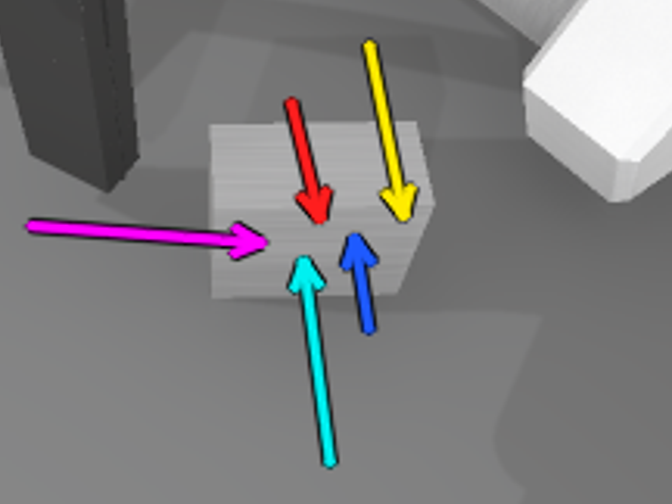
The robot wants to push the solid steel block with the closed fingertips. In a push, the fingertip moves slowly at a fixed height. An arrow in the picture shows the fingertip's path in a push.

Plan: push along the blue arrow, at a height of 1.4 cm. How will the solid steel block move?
It slides, and turns counterclockwise by about 30° (seen from above).
